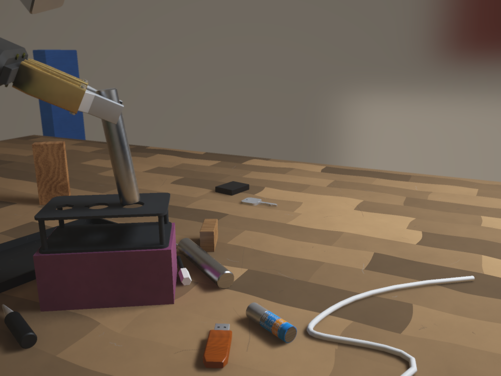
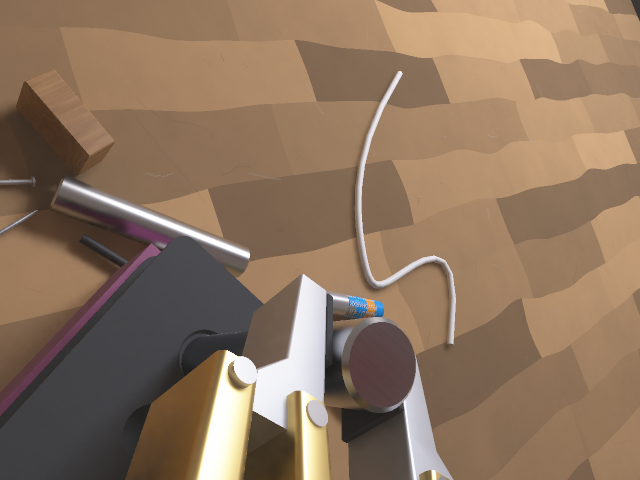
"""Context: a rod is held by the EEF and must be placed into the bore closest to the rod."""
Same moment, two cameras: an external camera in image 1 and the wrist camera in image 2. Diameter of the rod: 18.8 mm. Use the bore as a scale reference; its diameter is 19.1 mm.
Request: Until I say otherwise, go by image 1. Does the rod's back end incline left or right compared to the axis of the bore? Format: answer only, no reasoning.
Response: left
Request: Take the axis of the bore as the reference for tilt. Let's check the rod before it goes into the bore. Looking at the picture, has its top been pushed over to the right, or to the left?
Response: Left
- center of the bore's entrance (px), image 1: (132, 204)
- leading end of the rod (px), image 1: (130, 202)
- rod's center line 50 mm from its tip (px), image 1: (119, 150)
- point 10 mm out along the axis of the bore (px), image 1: (131, 194)
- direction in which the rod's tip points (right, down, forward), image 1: [0.14, 0.95, 0.27]
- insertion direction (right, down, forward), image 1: [0.01, 0.96, 0.27]
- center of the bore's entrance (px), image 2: (205, 358)
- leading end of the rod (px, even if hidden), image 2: (205, 361)
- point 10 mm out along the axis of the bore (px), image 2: (216, 355)
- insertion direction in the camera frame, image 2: [-0.59, 0.28, 0.76]
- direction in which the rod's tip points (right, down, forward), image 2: [-0.52, 0.19, 0.83]
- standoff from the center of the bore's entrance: 0.0023 m
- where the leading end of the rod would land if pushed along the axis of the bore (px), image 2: (203, 362)
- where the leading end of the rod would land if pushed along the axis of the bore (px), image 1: (130, 204)
